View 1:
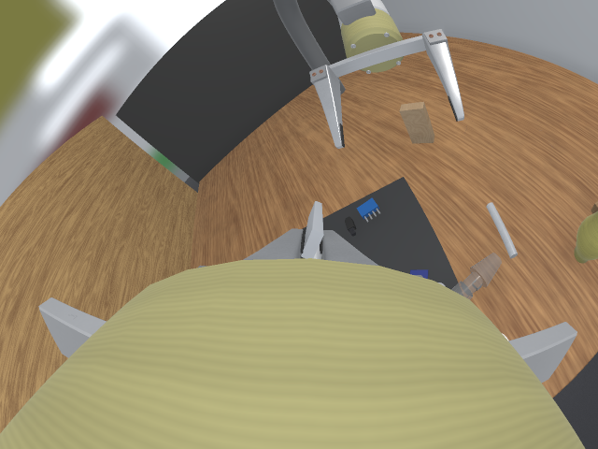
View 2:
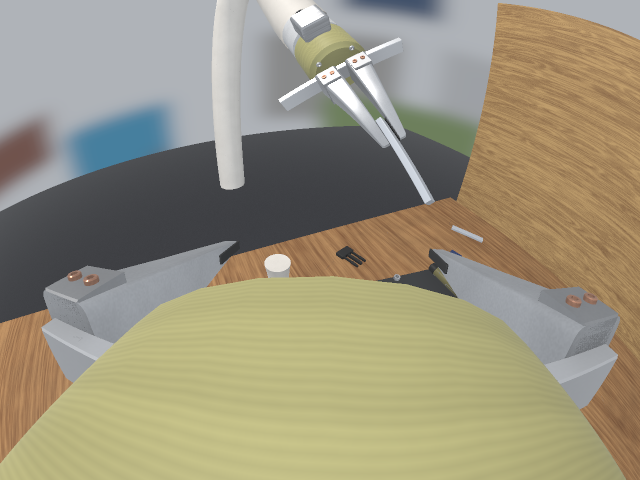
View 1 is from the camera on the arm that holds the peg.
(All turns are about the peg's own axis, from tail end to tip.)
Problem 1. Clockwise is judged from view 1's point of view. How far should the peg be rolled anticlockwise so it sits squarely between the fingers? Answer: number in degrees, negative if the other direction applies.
20

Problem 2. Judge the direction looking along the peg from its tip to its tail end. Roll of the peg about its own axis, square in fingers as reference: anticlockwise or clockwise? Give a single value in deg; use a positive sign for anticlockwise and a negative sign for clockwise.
20

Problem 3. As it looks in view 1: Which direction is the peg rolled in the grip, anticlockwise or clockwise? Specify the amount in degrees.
Clockwise, 20°

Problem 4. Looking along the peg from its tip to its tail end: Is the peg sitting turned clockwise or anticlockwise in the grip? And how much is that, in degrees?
Anticlockwise, 20°
